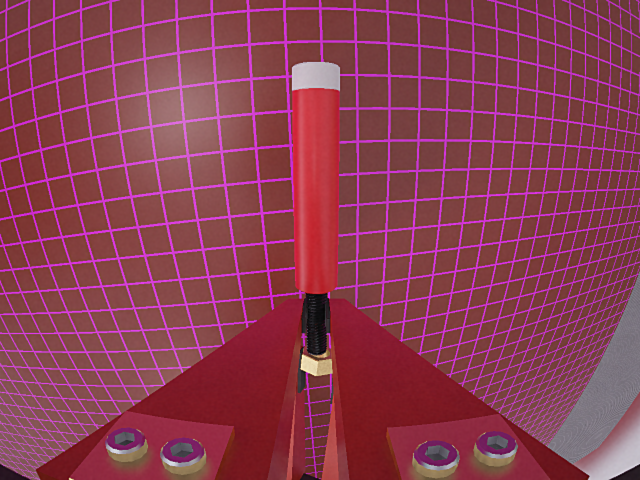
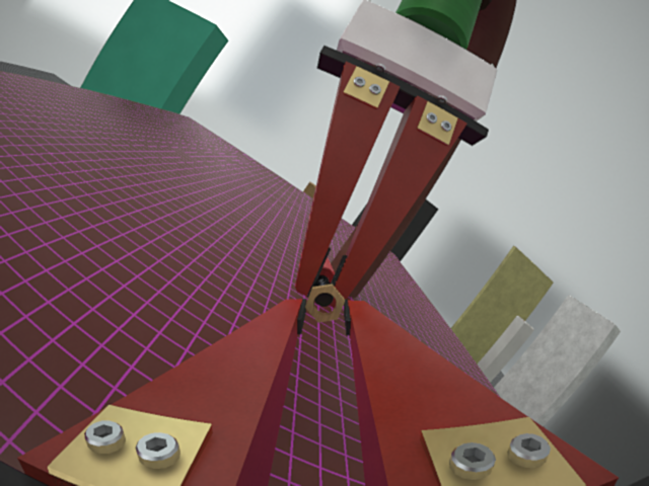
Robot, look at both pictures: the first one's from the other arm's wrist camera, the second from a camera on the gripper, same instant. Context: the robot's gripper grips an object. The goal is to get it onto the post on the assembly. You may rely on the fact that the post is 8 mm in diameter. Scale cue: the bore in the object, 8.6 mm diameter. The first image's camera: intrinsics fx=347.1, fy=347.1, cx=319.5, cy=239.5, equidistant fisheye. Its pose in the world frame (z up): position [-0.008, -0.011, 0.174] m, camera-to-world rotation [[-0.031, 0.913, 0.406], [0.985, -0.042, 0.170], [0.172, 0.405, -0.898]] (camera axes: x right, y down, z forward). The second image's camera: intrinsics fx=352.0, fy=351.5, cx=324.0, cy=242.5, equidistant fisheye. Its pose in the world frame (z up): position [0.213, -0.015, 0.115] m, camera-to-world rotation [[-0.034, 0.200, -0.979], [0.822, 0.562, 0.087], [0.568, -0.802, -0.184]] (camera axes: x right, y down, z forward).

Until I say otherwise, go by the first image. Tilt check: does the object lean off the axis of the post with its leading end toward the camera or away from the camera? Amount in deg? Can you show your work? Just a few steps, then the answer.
Leading end at (319, 352)
10 mm back along its center line: (316, 373)
If it were straight, that would be at (319, 371)
The difference has a component of 1.6 px toward the camera
At about 1.48 px/mm, that's 1.6 / 1.48 = 1.1 mm
Its tail end leans asin(1.1 / 10) = 6° that way, so its leading end points away from the camera
=> 6° away

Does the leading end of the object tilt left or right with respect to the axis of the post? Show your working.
Leading end at (319, 352)
10 mm back along its center line: (316, 373)
If it were straight, that would be at (319, 371)
The difference has a component of 2.9 px left
At about 2.45 px/mm, that's 2.9 / 2.45 = 1.2 mm
Its tail end leans asin(1.2 / 10) = 7° that way, so its leading end points right
=> Right
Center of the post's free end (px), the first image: (316, 350)
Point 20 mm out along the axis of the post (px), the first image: (316, 388)
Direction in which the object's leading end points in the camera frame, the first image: [0.12, -0.98, -0.18]
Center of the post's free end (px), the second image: (323, 297)
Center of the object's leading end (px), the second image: (325, 301)
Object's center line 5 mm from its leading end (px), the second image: (325, 303)
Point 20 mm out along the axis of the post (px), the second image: (326, 312)
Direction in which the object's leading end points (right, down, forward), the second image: [0.01, 0.05, 1.00]
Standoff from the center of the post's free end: 1.6 mm
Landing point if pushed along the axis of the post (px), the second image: (325, 300)
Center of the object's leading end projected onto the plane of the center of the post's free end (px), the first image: (319, 348)
